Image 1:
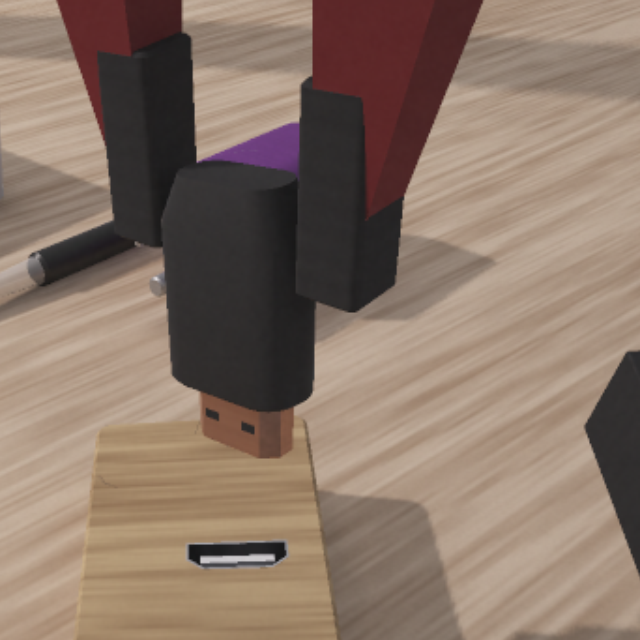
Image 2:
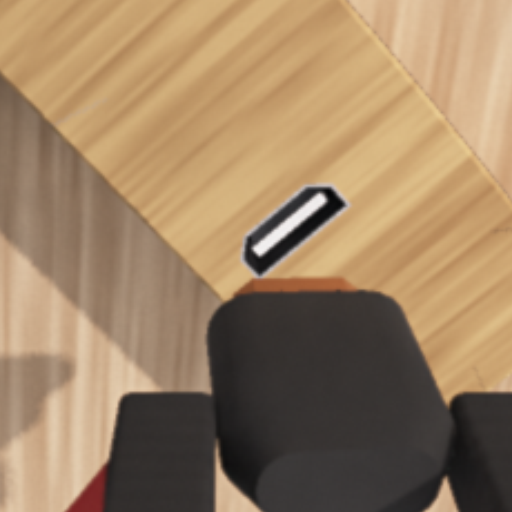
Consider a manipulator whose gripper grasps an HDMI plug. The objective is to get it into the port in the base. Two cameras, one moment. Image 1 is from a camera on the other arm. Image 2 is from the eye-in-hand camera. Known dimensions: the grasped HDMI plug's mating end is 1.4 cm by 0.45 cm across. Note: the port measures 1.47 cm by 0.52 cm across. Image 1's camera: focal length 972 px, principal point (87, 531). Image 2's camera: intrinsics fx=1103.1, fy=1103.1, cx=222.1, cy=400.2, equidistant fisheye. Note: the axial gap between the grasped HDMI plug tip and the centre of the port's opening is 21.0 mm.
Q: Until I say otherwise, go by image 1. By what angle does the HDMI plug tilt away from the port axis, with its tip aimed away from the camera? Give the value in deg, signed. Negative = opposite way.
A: -5.2

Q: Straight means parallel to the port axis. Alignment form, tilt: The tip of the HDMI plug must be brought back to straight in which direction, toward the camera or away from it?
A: The tip must be brought back 5.2° away from the camera.

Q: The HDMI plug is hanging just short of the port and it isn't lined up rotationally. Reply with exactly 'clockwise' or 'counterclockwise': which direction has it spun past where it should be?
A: clockwise

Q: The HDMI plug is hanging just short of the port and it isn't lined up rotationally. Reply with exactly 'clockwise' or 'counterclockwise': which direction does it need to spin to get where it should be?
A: counterclockwise

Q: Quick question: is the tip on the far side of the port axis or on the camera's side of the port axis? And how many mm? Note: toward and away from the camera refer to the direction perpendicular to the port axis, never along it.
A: 0 mm

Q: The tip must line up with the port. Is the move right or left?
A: left

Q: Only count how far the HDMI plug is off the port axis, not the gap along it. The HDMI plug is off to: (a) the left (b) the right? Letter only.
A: b
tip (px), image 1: (241, 441)
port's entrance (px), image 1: (237, 554)
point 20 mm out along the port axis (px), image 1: (234, 449)
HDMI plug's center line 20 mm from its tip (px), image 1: (238, 305)
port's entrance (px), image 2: (289, 226)
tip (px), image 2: (296, 295)
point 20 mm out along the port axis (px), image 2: (300, 283)
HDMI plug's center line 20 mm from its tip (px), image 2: (322, 387)
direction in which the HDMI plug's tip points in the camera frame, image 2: [-0.06, -0.51, 0.86]
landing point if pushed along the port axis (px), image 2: (286, 234)
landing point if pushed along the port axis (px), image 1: (243, 552)

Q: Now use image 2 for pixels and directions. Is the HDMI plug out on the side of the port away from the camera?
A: Yes

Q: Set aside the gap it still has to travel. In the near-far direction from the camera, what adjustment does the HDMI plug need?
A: Move it nearer the camera.
